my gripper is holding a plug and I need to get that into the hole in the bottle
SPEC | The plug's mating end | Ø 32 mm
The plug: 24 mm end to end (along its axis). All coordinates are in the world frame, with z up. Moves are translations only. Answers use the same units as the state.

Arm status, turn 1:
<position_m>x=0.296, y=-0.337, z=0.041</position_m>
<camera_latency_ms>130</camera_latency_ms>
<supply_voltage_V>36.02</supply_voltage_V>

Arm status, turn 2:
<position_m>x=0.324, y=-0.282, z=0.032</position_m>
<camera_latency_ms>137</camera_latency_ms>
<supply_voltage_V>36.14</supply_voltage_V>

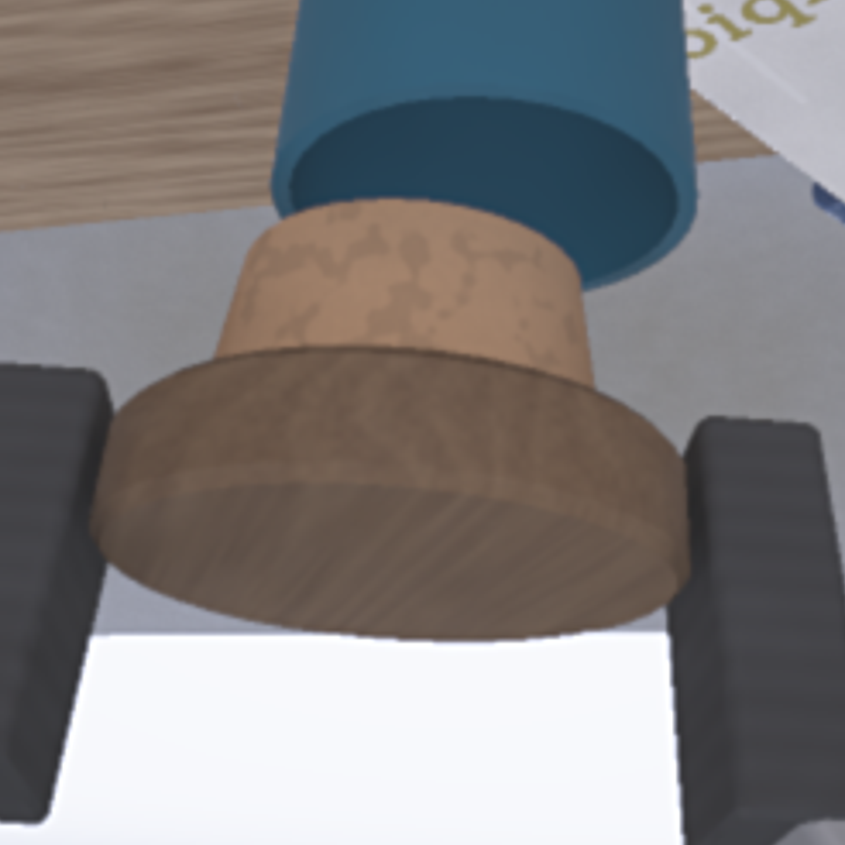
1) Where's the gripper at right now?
x=0.324, y=-0.282, z=0.032
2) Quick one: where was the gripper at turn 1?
x=0.296, y=-0.337, z=0.041
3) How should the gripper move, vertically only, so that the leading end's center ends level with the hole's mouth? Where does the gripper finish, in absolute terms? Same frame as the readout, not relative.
x=0.324, y=-0.282, z=0.027
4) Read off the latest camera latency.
137 ms
